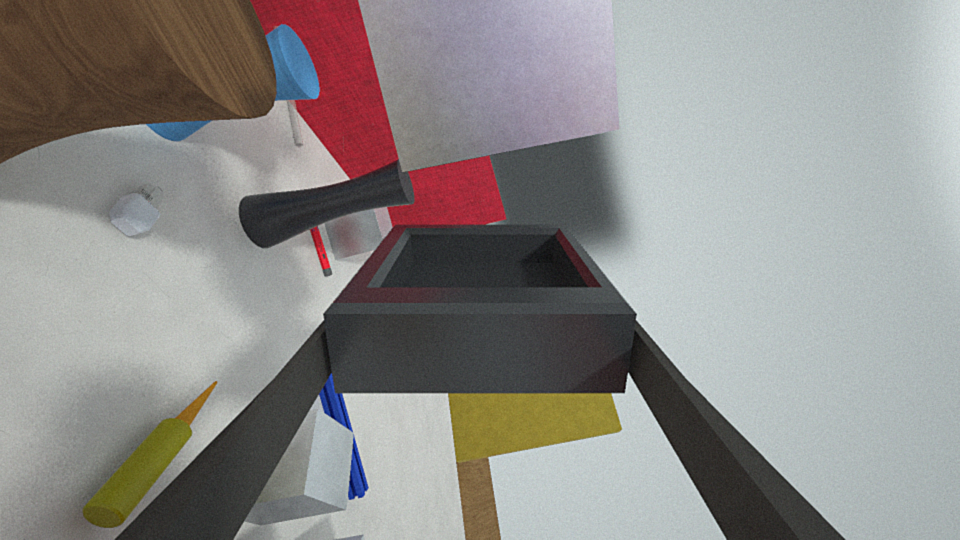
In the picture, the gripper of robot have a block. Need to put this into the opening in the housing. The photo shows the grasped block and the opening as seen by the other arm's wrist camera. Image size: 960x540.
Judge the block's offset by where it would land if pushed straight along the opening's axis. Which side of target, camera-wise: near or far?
Far.

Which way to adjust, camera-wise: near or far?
Near.

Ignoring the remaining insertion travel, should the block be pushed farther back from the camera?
No.

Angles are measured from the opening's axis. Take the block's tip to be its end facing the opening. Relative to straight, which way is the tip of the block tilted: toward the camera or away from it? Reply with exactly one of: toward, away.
away

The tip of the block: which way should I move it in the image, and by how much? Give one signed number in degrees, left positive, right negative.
11°

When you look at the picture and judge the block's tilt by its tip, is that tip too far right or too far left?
The tip is too far right.

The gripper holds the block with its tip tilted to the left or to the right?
The tip is tilted to the right.

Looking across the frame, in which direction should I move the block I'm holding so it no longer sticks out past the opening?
To the left.
